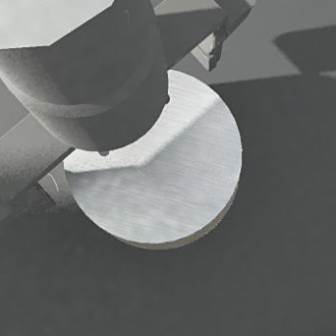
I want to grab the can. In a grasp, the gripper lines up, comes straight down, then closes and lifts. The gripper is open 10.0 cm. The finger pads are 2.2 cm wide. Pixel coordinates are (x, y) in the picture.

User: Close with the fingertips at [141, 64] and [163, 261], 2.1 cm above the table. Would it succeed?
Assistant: Yes.
